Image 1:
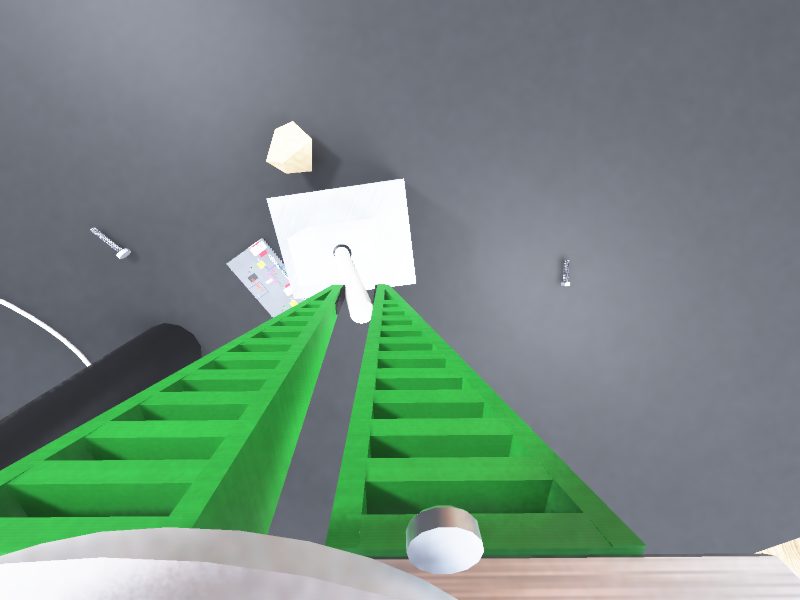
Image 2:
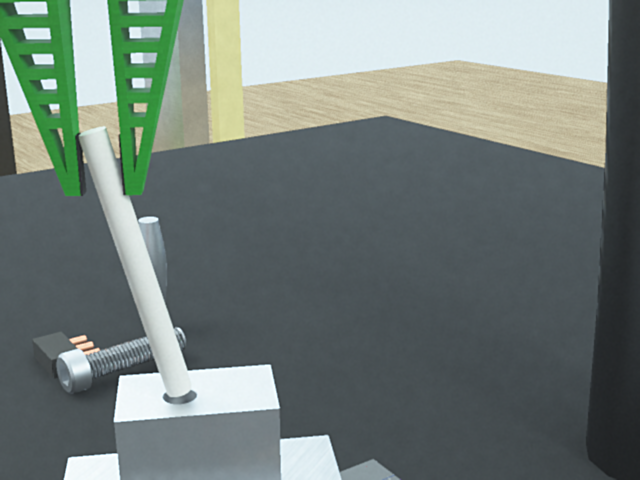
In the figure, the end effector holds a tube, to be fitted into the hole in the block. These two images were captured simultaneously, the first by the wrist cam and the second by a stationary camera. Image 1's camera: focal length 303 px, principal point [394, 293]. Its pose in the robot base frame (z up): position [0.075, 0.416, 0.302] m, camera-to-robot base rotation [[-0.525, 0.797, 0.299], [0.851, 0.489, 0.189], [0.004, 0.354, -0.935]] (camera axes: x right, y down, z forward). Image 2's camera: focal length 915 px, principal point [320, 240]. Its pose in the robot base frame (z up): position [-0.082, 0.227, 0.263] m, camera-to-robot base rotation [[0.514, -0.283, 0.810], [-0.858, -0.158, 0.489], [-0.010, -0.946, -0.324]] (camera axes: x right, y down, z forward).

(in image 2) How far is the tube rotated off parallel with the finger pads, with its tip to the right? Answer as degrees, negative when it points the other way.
14
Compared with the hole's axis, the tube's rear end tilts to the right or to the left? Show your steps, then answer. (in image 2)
Tip at [179, 390]
50 mm back along its center line: [134, 255]
If it were straight, that would be at [170, 251]
The difference has a component of 36.9 px to the left
At about 3.18 px/mm, that's 36.9 / 3.18 = 11.6 mm
Its rear end leans asin(11.6 / 50) = 13° that way, so its tip points to the right
Answer: left
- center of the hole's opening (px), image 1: [342, 253]
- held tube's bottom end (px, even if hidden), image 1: [341, 253]
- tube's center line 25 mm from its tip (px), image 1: [345, 263]
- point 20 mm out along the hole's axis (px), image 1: [336, 261]
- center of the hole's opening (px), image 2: [180, 395]
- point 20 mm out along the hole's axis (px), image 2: [176, 341]
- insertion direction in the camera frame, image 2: [0.01, 0.95, 0.32]
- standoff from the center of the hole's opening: 1.9 mm
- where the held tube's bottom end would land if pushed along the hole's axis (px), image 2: [180, 396]
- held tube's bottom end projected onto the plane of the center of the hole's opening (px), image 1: [342, 252]
